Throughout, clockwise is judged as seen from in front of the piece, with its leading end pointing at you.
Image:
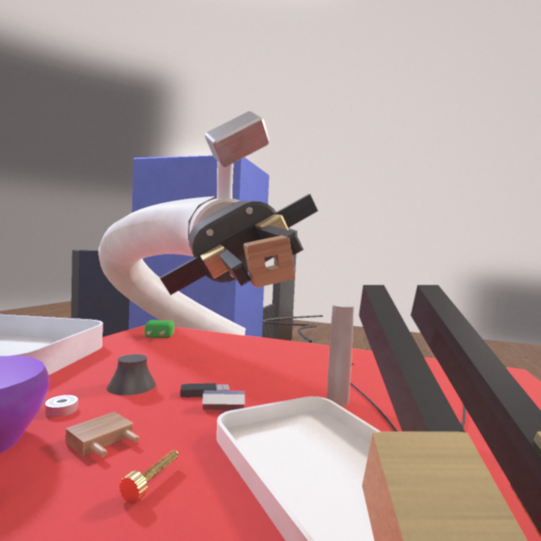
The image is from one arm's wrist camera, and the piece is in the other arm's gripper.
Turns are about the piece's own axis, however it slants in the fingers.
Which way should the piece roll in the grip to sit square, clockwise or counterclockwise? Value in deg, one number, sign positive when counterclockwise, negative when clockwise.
18
